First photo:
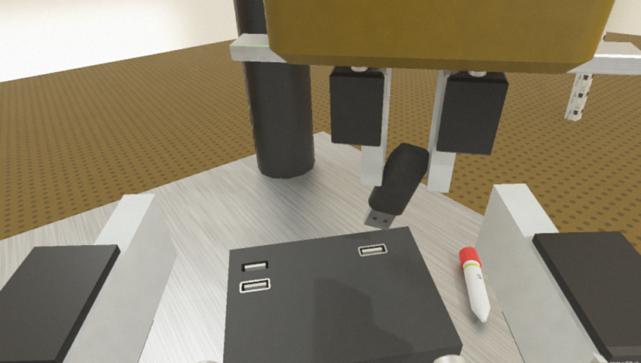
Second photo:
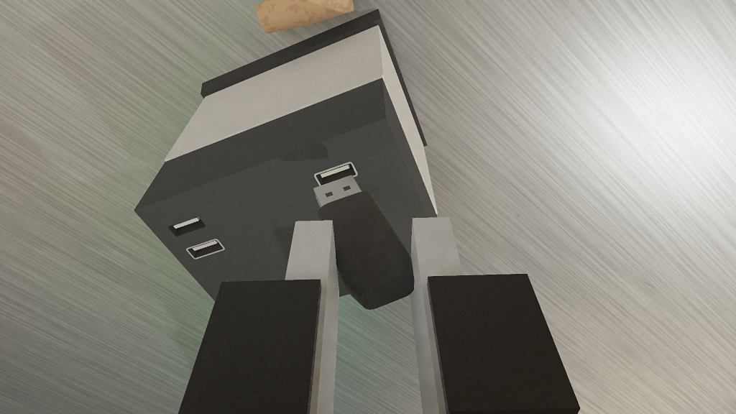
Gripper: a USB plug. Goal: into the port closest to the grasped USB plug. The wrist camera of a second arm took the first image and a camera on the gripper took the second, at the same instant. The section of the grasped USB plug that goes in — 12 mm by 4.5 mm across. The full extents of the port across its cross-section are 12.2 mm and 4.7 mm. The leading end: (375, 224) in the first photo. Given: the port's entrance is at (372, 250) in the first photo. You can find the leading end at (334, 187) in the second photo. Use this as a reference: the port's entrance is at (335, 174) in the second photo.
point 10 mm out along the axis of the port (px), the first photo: (373, 235)
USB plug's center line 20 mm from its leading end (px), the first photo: (391, 194)
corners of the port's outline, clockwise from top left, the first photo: (359, 248), (383, 244), (386, 251), (361, 255)
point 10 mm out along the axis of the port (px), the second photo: (334, 193)
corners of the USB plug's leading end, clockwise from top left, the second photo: (312, 187), (352, 174), (355, 186), (316, 199)
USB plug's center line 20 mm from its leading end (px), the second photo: (354, 227)
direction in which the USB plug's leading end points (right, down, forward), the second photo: [-0.32, -0.55, 0.77]
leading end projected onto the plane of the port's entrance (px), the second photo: (336, 163)
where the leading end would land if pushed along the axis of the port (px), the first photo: (374, 243)
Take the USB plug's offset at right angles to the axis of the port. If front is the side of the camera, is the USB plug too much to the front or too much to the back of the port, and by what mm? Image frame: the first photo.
Too much to the back, 4.1 mm.
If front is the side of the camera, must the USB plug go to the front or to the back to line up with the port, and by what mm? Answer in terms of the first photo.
To the front, 4.1 mm.
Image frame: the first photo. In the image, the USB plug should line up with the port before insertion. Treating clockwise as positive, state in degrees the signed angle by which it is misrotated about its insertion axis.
+11.5°
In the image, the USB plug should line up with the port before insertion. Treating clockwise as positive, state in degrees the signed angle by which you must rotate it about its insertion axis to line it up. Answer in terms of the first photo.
-11.5°
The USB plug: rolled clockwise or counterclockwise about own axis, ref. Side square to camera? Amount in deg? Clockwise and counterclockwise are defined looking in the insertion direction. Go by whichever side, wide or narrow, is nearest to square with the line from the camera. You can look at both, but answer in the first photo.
21.7° counterclockwise
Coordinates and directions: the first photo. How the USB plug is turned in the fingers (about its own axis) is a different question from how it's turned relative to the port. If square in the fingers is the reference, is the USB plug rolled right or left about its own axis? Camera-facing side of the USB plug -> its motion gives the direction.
right
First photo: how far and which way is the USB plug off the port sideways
0.7 mm right
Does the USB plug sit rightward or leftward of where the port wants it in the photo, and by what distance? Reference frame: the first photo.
Rightward, 0.7 mm
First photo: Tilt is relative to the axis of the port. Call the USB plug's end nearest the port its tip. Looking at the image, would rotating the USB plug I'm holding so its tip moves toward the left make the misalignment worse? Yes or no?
Yes
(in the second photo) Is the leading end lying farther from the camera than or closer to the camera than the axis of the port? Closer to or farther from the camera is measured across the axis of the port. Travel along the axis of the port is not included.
closer
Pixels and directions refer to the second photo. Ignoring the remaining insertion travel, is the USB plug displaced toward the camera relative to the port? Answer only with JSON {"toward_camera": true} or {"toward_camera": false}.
{"toward_camera": true}
